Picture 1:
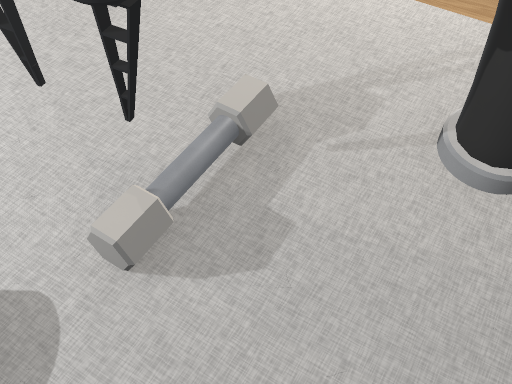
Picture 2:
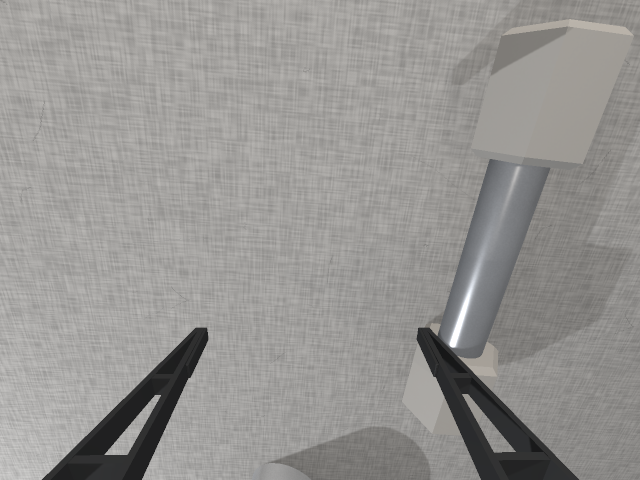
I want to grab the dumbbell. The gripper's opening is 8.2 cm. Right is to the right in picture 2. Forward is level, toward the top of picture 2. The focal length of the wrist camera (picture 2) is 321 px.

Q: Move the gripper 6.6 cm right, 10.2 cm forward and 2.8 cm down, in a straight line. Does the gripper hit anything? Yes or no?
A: Yes

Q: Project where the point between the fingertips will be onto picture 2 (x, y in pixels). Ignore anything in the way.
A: (492, 47)

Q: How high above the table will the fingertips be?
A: 3.2 cm

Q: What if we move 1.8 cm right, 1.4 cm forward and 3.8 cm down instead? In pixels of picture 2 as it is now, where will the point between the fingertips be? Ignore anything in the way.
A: (350, 260)

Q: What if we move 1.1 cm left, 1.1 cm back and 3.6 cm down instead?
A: (292, 306)

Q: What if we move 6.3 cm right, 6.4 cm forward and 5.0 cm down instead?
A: (448, 151)

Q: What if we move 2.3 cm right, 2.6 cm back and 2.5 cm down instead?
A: (361, 344)
